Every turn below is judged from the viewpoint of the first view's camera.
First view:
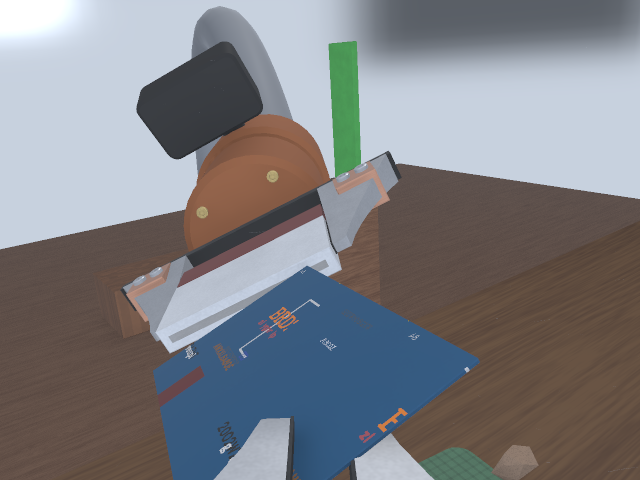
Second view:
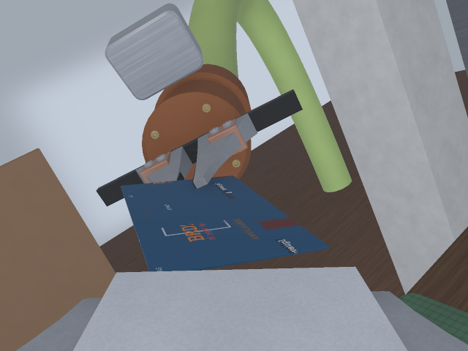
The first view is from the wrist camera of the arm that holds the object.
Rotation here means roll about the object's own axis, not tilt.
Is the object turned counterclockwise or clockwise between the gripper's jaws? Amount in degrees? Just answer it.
29° counterclockwise
